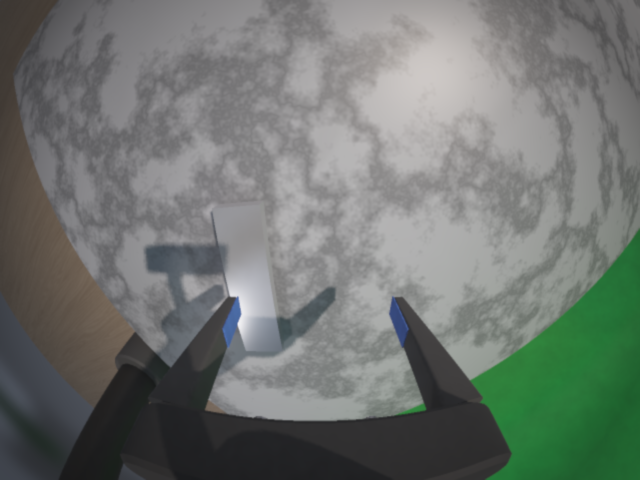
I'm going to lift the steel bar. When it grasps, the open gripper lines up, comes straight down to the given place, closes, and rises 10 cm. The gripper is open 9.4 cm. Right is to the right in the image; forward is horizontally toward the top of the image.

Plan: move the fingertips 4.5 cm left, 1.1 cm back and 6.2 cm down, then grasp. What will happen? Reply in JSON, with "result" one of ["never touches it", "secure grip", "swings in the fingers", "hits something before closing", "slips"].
{"result": "secure grip"}

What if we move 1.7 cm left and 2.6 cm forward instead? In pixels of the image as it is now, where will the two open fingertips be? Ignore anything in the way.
[207, 268] and [368, 270]

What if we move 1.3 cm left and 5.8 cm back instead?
[237, 364] and [361, 366]
